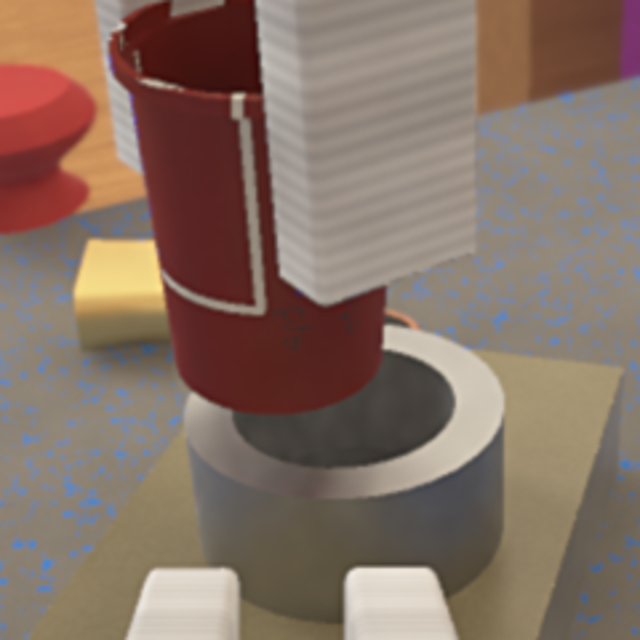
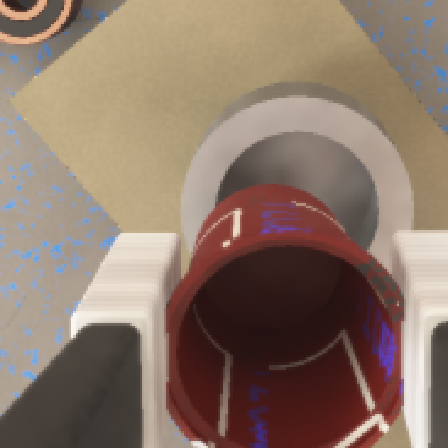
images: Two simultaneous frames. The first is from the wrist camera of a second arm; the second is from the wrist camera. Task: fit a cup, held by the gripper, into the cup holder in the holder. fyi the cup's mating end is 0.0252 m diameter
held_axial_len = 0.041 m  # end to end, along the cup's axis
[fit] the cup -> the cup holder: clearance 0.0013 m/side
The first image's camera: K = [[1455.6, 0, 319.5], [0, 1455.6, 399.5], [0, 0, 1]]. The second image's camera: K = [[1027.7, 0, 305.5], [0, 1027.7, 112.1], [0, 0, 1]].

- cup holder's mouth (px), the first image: [343, 403]
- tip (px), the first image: [279, 353]
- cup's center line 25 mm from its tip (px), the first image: [269, 168]
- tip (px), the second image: [270, 258]
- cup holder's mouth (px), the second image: [297, 211]
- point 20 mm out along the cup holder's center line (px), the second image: [298, 246]
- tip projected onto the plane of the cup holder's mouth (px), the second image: [271, 245]
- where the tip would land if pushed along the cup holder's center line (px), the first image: [283, 403]
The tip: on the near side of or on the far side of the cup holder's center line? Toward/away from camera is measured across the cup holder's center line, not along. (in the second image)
far side
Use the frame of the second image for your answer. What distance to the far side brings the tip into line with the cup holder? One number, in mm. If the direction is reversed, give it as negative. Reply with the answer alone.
-6.0
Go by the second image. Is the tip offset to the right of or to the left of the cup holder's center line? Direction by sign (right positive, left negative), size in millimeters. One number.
-4.4
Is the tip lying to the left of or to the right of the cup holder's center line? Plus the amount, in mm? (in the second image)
left, 4.4 mm
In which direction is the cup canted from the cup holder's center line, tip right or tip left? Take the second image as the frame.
left
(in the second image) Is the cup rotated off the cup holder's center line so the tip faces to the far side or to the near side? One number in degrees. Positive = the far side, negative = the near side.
0.2
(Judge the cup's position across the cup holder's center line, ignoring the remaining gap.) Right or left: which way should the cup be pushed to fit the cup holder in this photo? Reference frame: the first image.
It should be pushed to the right.
